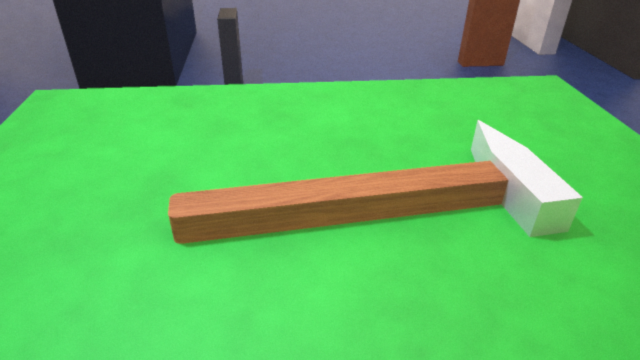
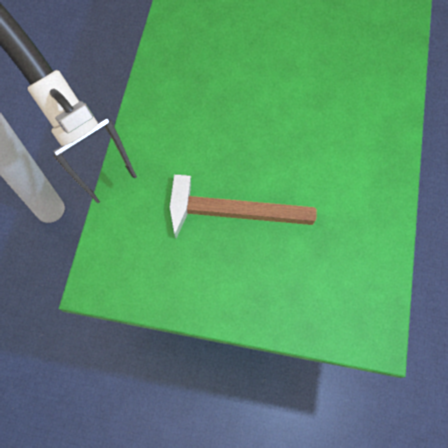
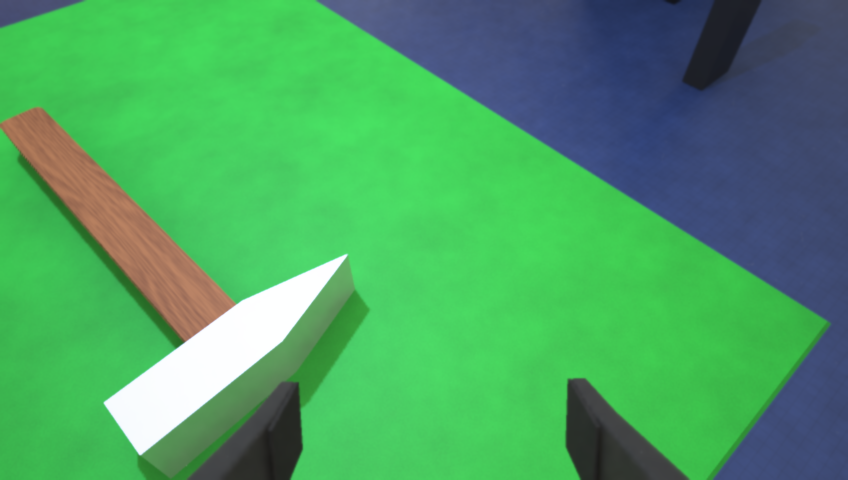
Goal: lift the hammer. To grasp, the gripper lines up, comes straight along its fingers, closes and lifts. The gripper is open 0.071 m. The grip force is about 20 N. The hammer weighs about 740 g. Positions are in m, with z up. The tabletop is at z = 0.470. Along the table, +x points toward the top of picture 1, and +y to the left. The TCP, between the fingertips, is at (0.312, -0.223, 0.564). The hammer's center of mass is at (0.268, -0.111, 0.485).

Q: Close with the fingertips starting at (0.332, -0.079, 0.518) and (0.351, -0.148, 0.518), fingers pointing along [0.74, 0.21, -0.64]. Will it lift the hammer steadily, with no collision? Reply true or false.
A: false
